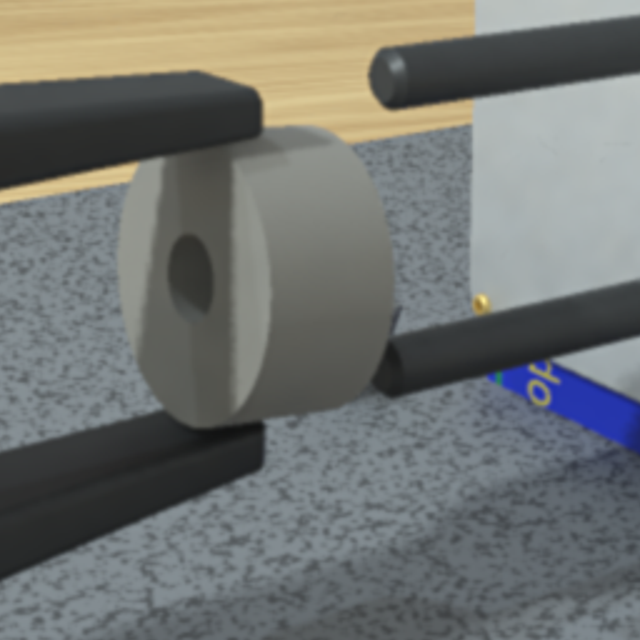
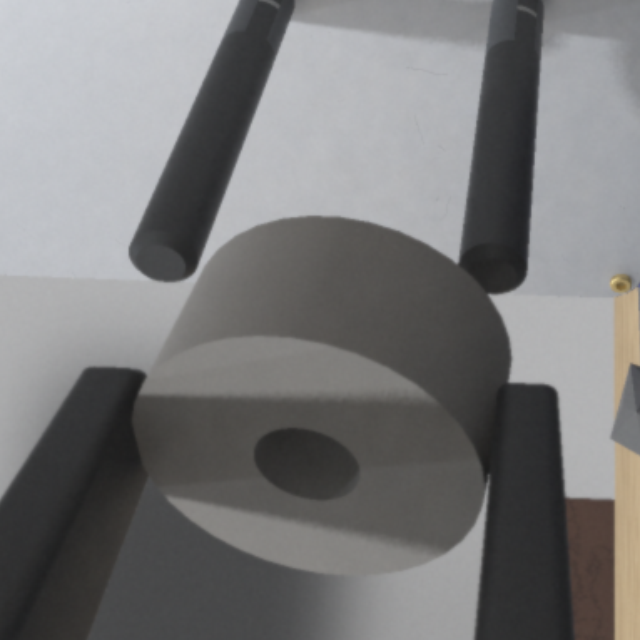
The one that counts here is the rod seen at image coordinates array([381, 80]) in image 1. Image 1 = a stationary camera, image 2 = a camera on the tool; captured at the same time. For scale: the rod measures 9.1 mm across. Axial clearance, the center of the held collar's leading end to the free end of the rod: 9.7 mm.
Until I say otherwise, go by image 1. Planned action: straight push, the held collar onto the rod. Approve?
No. Swing the held collar's tail end 6° toward the bottom of the picture, pivoting on its leading end. Move the held collar 24 mm toward the top of the picture and 10 mm toward the viewer. Then guide it straight on.
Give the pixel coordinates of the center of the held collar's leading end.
(313, 268)
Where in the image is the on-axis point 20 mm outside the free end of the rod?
(255, 97)
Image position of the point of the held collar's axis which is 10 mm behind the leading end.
(250, 273)
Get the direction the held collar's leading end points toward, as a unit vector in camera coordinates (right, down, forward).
[0.73, -0.05, 0.68]
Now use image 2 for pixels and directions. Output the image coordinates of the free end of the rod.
(160, 263)
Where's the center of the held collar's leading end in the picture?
(352, 338)
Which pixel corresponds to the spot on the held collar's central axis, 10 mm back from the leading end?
(329, 400)
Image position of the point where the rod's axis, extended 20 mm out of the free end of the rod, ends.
(112, 381)
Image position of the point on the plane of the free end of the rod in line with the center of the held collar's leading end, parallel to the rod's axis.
(363, 283)
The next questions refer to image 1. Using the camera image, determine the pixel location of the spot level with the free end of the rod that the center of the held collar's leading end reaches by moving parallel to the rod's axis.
(371, 256)
